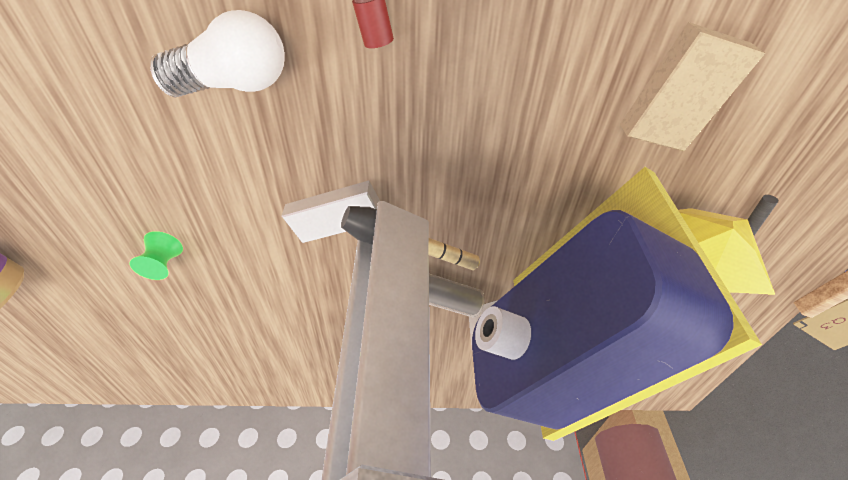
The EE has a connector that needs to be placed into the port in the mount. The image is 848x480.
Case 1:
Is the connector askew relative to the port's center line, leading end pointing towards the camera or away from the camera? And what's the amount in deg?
away, 1°
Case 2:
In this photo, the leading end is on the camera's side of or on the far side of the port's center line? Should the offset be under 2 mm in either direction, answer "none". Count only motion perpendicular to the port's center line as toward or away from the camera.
far side
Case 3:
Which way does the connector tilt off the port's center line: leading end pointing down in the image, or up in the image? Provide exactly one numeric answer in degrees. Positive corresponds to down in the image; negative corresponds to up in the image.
-3
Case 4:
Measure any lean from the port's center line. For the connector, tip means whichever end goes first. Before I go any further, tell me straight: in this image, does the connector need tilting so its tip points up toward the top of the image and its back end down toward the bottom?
No
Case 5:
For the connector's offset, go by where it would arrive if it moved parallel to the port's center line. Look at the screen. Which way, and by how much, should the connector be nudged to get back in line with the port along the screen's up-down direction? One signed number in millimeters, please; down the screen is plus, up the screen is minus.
+21.3 mm
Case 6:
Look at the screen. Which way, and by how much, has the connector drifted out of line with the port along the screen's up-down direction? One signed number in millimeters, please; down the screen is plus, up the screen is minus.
-21.3 mm
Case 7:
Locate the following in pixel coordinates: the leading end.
(476, 263)
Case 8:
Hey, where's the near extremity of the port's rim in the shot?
(493, 330)
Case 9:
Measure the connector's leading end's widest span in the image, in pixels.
11 px
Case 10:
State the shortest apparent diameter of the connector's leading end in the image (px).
6 px
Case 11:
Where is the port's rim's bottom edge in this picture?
(485, 336)
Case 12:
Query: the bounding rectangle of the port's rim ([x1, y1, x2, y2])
[482, 318, 494, 337]
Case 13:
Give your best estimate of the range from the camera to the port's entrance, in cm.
15.9 cm
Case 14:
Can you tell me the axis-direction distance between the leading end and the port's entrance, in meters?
0.0020 m
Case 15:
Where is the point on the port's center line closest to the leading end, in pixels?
(483, 326)
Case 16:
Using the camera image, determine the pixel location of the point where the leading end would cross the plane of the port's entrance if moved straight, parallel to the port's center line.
(480, 265)
